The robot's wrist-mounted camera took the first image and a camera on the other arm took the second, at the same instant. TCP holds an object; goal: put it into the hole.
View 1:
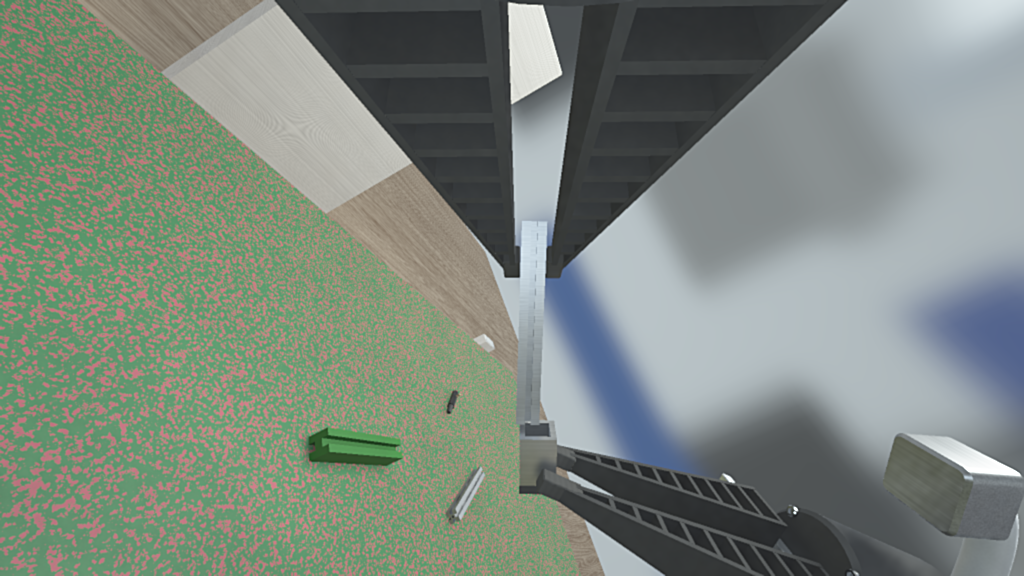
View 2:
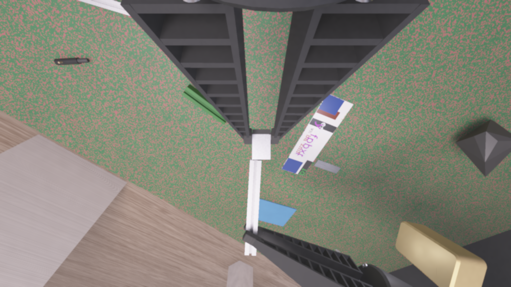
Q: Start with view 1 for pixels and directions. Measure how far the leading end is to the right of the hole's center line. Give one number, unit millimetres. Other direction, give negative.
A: -4.5
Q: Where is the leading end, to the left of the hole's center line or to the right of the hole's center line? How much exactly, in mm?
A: 4.5 mm left
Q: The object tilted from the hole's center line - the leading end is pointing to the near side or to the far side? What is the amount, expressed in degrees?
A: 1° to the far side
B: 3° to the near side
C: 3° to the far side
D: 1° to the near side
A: B
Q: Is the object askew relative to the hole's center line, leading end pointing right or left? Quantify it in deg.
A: 1° left
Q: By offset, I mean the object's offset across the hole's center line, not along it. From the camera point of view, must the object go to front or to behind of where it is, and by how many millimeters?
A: To front, 4.5 mm
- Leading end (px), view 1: (527, 419)
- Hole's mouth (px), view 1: (537, 429)
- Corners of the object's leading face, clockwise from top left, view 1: (516, 413), (538, 414), (539, 425), (515, 424)
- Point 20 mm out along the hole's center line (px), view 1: (538, 385)
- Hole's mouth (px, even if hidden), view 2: (261, 158)
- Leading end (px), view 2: (255, 159)
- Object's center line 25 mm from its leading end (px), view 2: (254, 187)
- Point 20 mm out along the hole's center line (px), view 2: (260, 180)
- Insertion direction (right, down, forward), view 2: [0.00, -1.00, -0.07]
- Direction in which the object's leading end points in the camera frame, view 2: [0.06, -1.00, -0.04]
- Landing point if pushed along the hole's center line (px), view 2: (255, 157)
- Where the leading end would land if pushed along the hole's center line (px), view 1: (527, 423)
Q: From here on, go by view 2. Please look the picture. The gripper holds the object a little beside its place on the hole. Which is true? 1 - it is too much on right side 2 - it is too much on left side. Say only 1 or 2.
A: 2
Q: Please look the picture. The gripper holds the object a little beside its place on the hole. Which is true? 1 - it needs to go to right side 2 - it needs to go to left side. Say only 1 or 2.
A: 1
